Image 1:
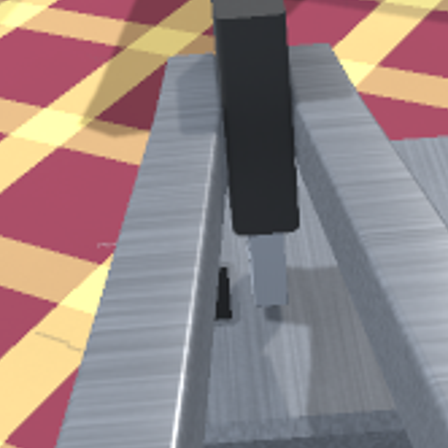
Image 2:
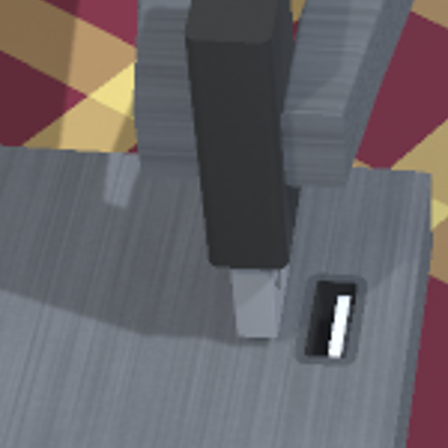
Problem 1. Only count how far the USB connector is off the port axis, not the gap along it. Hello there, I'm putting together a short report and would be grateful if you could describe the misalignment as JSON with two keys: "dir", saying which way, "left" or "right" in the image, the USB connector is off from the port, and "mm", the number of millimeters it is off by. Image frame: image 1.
{"dir": "right", "mm": 8}
